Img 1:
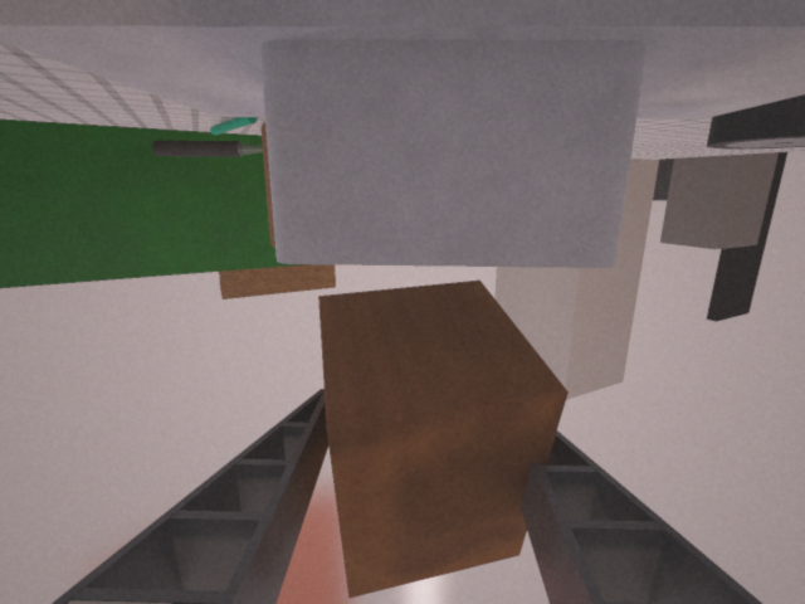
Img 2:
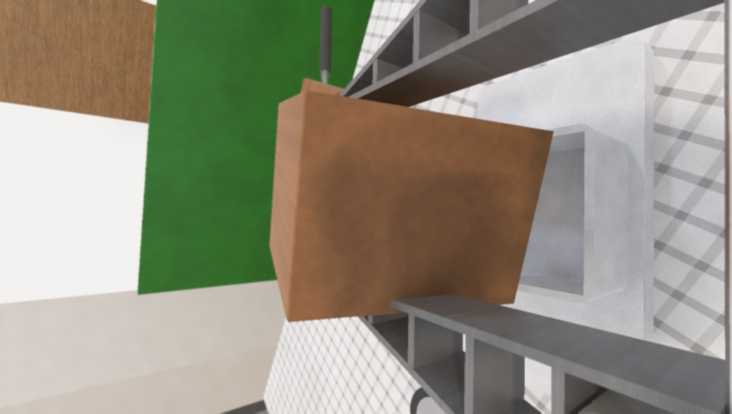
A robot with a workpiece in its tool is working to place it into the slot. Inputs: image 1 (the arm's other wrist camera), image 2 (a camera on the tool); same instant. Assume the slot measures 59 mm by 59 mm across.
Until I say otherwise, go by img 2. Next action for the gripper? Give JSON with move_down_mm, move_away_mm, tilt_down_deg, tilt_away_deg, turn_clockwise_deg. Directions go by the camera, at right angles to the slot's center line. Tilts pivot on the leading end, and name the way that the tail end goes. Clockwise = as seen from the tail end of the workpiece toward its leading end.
{"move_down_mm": 3.4, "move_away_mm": 2.1, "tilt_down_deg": 0, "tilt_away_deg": -16, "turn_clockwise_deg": -14}

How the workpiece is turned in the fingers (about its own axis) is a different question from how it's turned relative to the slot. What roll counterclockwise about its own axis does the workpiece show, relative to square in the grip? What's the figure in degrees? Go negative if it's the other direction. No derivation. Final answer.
-14
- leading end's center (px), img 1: (423, 335)
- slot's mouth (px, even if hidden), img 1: (437, 242)
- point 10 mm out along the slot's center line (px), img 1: (436, 279)
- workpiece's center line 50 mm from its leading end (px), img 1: (418, 455)
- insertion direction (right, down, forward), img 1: [0.01, -0.97, -0.26]
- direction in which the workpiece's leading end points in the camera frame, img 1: [0.02, -0.86, -0.51]
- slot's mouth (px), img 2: (507, 212)
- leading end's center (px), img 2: (476, 202)
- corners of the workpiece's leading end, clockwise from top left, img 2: (448, 127), (554, 131), (514, 303), (428, 246)
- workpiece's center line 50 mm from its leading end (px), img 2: (351, 195)
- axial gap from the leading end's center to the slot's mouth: 25.0 mm
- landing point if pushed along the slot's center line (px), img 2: (512, 204)
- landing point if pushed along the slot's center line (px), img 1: (425, 243)

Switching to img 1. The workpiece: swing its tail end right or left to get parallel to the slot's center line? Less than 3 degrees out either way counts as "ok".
ok

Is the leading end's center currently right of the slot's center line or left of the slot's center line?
left

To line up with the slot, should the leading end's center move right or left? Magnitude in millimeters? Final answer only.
right, 3.2 mm
